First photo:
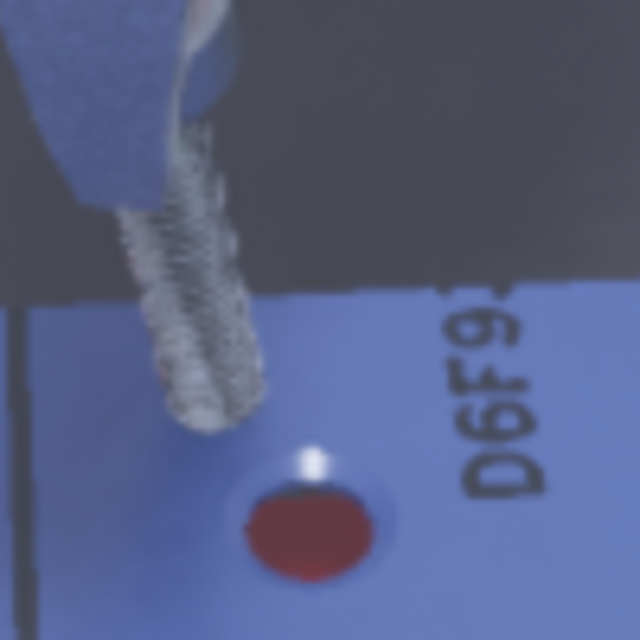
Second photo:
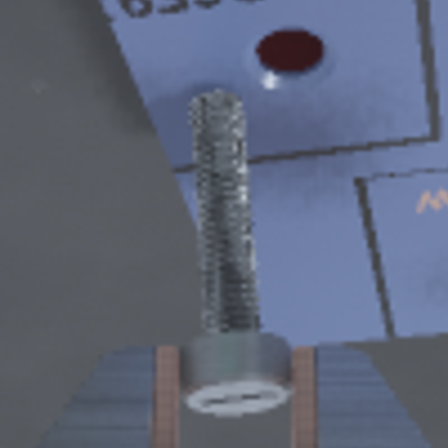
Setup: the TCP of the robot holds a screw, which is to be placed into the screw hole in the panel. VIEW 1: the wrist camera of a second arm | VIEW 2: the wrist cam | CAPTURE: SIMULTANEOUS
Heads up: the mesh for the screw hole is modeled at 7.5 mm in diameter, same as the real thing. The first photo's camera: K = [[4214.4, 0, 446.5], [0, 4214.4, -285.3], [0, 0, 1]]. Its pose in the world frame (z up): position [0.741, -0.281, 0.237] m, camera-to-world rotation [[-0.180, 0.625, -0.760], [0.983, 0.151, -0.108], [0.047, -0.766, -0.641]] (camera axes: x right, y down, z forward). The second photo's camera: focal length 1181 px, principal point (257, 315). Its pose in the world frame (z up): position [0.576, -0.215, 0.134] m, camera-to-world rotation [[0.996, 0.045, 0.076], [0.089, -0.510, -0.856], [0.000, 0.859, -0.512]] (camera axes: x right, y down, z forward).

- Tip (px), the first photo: (216, 394)
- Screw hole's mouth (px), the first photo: (310, 520)
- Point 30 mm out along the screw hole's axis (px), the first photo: (325, 155)
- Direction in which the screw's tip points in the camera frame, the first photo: [0.11, 0.72, 0.68]
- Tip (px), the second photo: (216, 103)
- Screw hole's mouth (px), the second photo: (290, 59)
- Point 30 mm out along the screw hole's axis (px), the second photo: (295, 295)
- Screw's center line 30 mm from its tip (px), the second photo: (234, 353)
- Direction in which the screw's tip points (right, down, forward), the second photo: [-0.08, -0.92, 0.38]
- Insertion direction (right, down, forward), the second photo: [0.00, -0.86, 0.51]
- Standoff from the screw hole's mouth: 0.0006 m
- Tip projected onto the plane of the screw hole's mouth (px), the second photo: (216, 99)
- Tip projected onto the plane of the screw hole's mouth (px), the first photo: (216, 401)
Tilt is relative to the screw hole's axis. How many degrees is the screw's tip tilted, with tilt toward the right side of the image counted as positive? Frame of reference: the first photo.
9.0°
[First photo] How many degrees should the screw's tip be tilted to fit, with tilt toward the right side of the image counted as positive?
-9.0°
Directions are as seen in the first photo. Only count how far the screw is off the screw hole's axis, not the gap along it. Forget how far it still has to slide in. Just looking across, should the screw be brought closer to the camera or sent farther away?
closer
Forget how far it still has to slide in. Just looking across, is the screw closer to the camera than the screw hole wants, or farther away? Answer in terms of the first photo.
farther away
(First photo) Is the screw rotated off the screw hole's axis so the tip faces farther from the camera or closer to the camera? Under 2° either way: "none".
Farther
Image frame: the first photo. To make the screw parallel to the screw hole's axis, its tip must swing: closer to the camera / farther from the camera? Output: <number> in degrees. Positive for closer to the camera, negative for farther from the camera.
+3.5
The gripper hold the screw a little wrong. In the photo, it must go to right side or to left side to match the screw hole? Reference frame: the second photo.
Right side
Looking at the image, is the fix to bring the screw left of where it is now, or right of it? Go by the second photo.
The fix is to bring it right.
